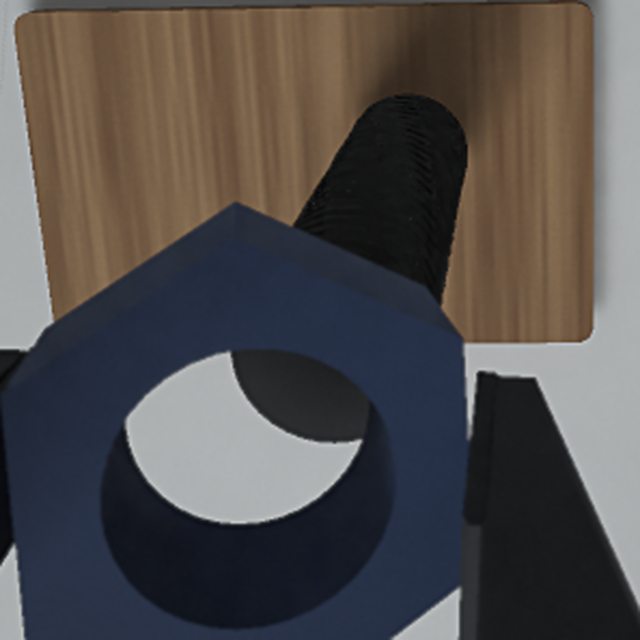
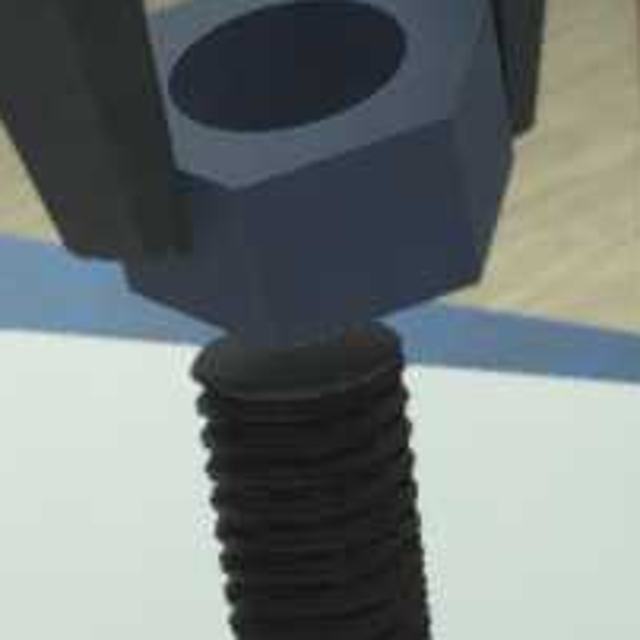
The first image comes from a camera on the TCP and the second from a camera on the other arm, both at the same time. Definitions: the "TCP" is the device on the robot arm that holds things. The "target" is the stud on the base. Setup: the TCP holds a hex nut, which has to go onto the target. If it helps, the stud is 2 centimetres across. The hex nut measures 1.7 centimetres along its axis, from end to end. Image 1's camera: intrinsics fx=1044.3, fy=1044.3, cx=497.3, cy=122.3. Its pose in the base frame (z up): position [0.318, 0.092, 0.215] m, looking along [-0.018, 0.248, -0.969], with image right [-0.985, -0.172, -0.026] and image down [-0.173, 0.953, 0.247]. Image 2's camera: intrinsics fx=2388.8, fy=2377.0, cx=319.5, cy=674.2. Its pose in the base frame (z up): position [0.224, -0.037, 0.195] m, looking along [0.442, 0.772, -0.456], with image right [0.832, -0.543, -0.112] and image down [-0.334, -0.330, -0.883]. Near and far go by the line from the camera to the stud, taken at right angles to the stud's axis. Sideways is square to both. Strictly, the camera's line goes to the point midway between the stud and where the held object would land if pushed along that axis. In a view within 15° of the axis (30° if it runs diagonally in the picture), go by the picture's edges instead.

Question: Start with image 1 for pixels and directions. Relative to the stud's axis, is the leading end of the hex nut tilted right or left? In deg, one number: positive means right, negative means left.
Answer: -10

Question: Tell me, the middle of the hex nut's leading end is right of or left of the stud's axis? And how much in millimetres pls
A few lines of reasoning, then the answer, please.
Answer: Leading end at (250, 408), stud at (327, 357)
Gap along the axis ≈ 9.8 mm
Pushed straight on, it lands at (276, 356)
Its miss has a component of 47.1 px left
Scale that way ≈ 10.36 px/mm
Offset = 47.1 / 10.36 = 4.5 mm
Final answer: Left, 4.5 mm

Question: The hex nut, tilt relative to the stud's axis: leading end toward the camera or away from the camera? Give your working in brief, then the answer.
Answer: Leading end at (250, 408)
10 mm back along its center line: (252, 452)
If it were straight, that would be at (218, 473)
The difference has a component of 28.4 px toward the camera
At about 11.18 px/mm, that's 28.4 / 11.18 = 2.5 mm
Its tail end leans asin(2.5 / 10) = 14° that way, so its leading end points away from the camera
Final answer: Away
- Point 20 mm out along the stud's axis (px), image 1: (280, 476)
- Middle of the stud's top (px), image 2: (296, 347)
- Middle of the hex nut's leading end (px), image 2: (324, 227)
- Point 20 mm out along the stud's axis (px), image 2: (269, 130)
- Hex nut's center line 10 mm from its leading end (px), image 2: (302, 133)
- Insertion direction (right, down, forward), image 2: [0.11, 0.88, 0.46]
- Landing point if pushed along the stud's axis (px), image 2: (336, 330)

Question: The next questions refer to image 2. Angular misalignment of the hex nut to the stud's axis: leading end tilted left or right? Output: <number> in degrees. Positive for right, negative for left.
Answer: 5

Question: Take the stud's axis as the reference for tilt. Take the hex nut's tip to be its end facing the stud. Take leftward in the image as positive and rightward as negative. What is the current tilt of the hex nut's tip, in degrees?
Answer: -5°

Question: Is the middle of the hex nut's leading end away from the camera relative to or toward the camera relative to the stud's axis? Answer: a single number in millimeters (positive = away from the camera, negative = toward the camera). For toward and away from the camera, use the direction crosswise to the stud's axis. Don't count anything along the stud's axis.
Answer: 3.2
